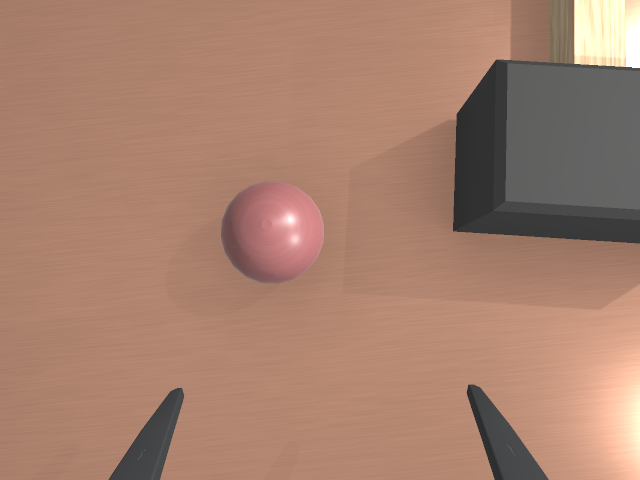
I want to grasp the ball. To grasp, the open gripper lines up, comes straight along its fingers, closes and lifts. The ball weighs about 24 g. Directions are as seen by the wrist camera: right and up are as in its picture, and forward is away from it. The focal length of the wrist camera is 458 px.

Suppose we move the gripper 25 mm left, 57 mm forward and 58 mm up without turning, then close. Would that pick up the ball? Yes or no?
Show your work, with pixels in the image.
Open fingertips: [166, 215] and [369, 212]
Their height above the table: 12 mm
Way in: clear.
The fingers overlap it by 34 mm from their tips.
Width at the pads: 41 mm
Once gripped, the pads press on it head-on.
Weight: about 24 g
Center of mass: [272, 232]
The pads can hold that.
Answer: Yes

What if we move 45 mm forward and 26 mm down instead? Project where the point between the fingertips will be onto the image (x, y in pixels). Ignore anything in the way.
[323, 417]

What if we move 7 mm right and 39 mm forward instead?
[341, 358]

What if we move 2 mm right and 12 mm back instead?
[333, 403]

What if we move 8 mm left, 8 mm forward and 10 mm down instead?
[300, 414]

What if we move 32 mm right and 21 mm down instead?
[427, 456]

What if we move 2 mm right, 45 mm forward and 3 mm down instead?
[329, 361]

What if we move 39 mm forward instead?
[324, 358]
